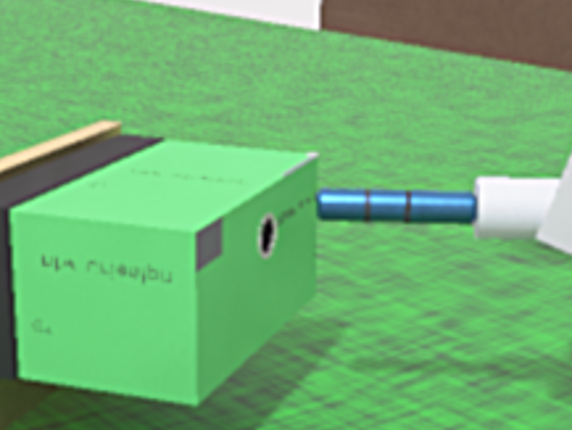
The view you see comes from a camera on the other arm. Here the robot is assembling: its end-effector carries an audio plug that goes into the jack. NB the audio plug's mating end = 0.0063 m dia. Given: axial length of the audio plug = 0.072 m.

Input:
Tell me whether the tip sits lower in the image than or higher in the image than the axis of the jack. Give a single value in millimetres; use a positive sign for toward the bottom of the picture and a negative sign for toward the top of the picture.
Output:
-7
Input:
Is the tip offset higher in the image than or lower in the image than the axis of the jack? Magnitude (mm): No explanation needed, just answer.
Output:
higher, 7 mm
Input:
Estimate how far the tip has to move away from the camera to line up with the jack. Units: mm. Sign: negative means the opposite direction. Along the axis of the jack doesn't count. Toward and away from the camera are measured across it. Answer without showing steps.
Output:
-5
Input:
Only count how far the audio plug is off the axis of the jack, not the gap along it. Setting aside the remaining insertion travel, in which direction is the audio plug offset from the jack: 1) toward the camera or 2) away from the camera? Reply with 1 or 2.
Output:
2
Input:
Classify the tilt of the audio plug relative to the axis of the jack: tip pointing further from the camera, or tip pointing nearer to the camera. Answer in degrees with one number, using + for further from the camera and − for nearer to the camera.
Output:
-17
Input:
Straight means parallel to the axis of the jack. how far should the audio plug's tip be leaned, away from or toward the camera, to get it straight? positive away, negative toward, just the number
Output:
+17°
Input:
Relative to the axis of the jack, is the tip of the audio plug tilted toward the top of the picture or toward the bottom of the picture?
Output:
down
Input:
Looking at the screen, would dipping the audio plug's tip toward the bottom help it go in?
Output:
No
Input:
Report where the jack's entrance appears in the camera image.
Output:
(267, 235)
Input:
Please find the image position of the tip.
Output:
(316, 204)
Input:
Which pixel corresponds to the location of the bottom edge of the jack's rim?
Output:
(265, 253)
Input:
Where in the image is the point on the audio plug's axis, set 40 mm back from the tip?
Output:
(529, 209)
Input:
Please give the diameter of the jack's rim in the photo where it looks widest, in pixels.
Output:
36 px
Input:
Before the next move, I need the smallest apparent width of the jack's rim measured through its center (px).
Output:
13 px
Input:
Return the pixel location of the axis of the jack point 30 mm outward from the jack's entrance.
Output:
(424, 253)
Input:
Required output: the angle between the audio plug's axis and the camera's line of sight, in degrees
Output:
89°
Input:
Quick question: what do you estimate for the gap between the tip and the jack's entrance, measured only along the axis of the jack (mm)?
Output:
7 mm
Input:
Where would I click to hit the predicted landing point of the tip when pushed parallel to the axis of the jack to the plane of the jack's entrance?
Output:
(281, 200)
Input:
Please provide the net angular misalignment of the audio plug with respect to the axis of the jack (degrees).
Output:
17°
